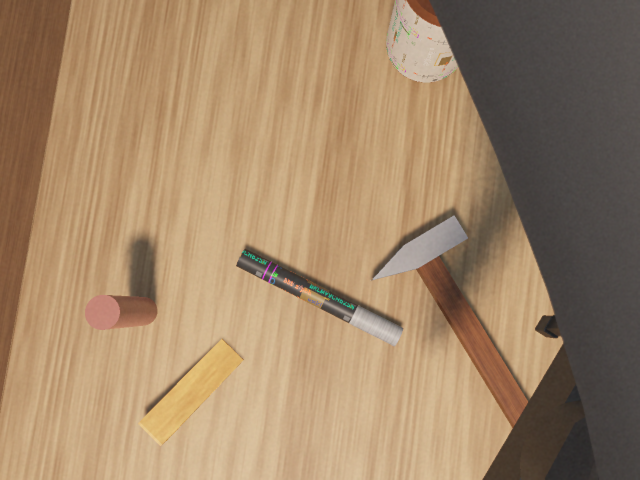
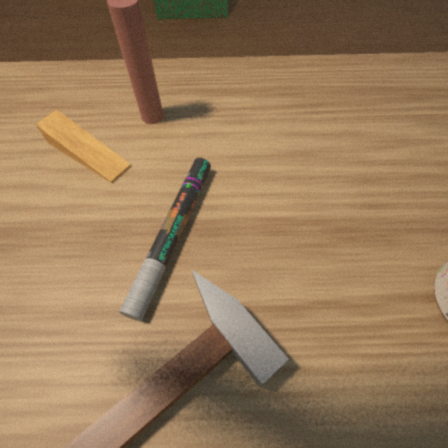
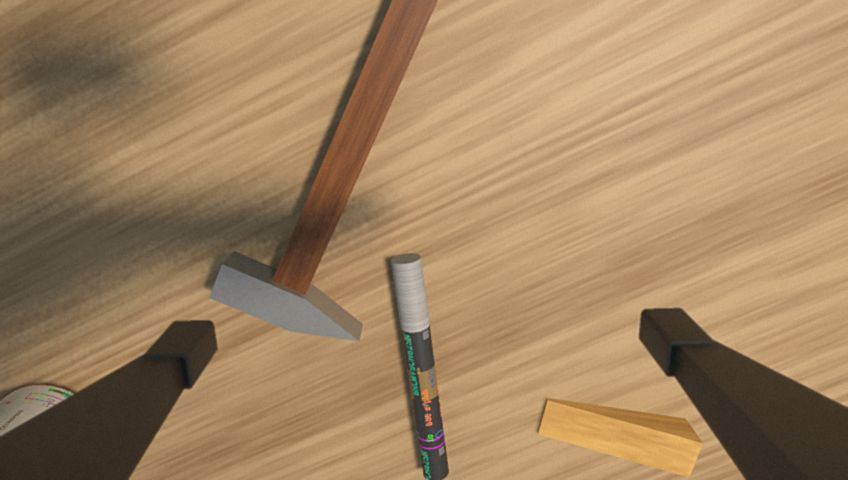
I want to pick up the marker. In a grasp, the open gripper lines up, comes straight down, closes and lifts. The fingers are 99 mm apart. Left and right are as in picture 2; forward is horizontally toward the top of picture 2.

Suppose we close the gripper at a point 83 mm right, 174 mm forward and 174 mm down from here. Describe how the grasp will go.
The fingers miss it, and close on air.
